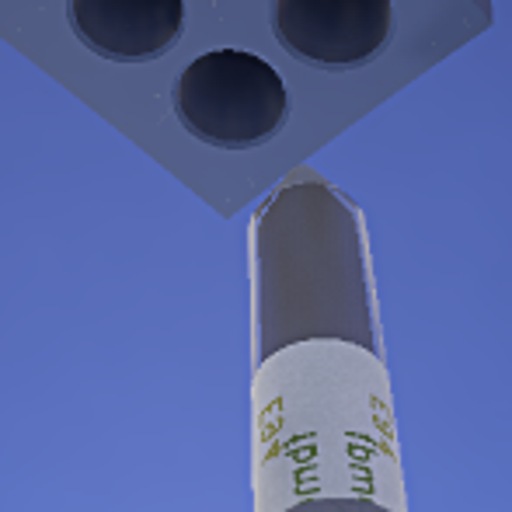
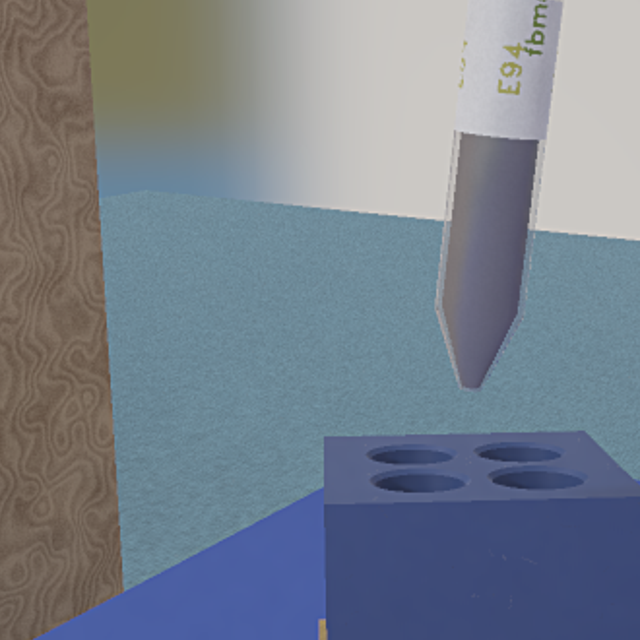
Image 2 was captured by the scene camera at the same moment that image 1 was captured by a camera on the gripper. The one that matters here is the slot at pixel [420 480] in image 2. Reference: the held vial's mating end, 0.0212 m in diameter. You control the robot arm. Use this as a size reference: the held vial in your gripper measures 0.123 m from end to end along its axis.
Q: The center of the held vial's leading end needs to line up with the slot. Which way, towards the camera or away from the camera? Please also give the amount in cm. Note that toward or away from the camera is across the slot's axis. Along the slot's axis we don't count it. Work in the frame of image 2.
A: 1.33 cm away
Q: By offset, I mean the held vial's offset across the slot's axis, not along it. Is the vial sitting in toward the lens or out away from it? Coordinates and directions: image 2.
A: in
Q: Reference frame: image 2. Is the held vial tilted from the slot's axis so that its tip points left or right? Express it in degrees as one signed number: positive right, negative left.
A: -7
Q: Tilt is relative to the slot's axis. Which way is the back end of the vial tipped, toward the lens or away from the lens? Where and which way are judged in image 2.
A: Toward the lens
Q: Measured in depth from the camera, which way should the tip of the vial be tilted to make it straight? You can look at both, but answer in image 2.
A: Toward the camera
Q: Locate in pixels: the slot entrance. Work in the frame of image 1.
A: [230, 99]
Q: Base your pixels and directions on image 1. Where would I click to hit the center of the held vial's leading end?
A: [302, 175]
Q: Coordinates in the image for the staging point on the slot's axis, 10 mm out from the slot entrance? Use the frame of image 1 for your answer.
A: [223, 122]
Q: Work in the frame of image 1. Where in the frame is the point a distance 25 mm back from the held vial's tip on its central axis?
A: [309, 250]
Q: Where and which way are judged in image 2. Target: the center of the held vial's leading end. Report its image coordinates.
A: [470, 389]
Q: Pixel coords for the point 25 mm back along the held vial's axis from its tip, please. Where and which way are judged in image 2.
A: [482, 287]
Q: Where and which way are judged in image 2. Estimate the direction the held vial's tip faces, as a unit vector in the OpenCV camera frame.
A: [-0.10, 0.97, 0.22]
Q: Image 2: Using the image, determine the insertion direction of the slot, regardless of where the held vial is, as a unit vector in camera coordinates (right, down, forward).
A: [0.01, 0.99, 0.12]
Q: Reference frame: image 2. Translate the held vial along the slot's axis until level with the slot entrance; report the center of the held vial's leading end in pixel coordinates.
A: [470, 493]
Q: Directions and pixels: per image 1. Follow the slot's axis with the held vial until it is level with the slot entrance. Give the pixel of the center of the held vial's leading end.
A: [315, 112]
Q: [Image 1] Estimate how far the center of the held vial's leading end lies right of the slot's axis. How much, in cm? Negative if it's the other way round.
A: +1.81
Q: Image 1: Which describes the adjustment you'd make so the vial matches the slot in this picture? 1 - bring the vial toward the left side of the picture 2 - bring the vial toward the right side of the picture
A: 1
